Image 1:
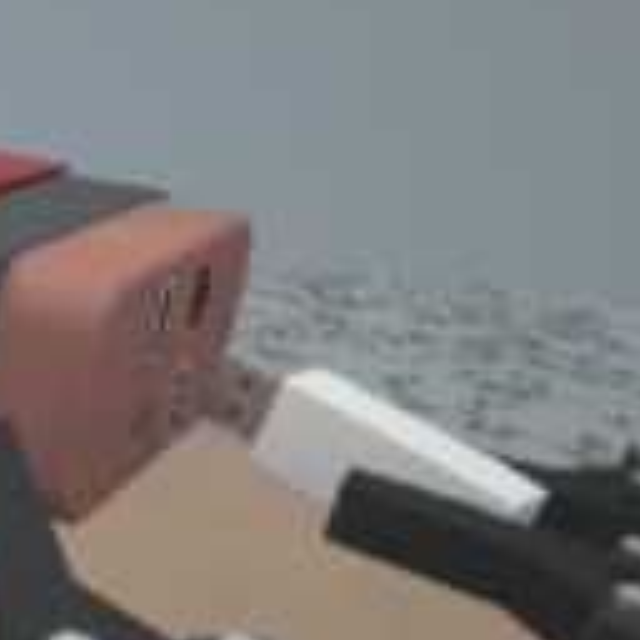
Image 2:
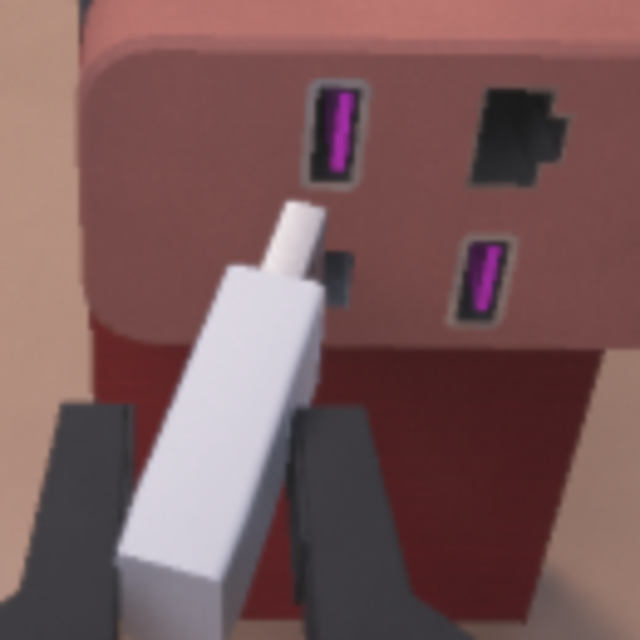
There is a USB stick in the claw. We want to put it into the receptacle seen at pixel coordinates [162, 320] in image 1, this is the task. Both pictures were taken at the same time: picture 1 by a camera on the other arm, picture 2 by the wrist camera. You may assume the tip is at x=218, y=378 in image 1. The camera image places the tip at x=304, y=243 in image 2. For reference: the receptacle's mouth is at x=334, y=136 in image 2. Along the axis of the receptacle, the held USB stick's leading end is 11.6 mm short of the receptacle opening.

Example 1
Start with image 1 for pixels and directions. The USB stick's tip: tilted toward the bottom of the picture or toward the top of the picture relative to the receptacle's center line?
Up
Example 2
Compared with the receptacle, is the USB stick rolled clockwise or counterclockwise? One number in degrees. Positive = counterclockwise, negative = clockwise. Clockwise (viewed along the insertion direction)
0
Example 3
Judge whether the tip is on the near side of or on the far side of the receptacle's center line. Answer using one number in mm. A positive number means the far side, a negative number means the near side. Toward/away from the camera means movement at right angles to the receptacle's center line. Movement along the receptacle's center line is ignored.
-1.6
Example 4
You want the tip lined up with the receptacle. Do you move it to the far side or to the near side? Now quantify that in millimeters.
Far side, 1.6 mm
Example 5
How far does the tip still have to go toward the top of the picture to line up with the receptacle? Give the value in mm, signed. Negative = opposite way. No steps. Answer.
7.1
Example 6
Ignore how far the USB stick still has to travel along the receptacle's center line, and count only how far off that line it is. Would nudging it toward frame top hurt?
No
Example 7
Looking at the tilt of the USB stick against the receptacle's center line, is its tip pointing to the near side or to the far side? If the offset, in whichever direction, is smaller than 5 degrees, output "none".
Far side
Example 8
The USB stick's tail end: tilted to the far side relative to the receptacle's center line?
No
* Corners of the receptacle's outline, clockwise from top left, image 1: x=164, y=288, x=174, y=283, x=160, y=351, x=150, y=358
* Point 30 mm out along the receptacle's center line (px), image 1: x=356, y=366
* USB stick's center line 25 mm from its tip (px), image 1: x=359, y=460
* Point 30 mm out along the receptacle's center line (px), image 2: x=360, y=305
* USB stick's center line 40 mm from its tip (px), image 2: x=192, y=550
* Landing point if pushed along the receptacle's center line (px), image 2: x=298, y=183
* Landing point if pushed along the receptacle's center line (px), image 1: x=147, y=360
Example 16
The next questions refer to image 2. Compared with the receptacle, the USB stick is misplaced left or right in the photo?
Left
